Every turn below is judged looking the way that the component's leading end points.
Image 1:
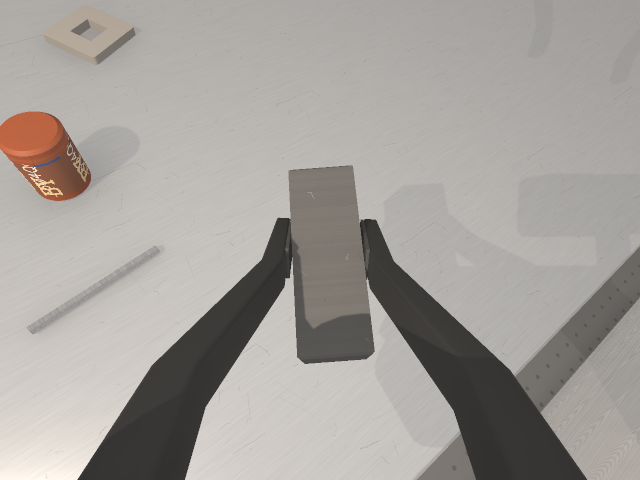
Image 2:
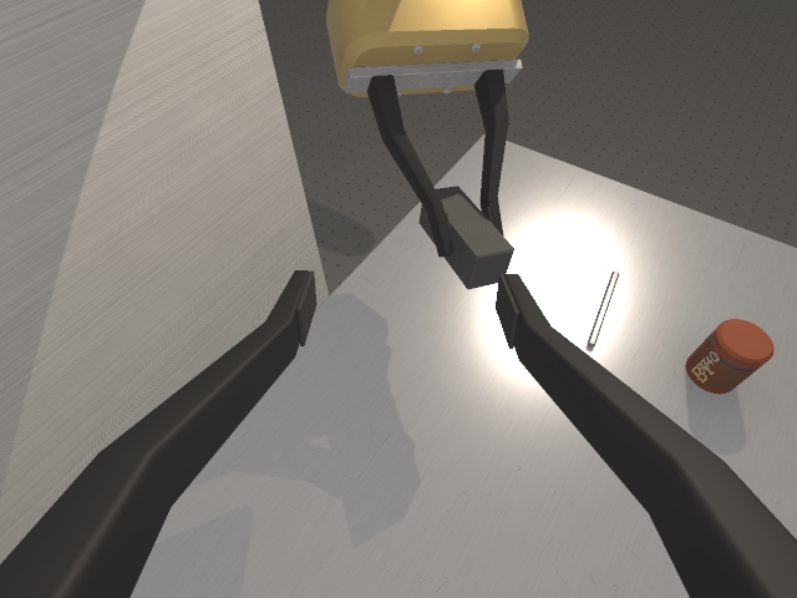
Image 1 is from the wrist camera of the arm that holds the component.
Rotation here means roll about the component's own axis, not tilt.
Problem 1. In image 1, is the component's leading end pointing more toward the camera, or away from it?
away

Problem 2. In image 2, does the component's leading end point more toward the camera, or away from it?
toward
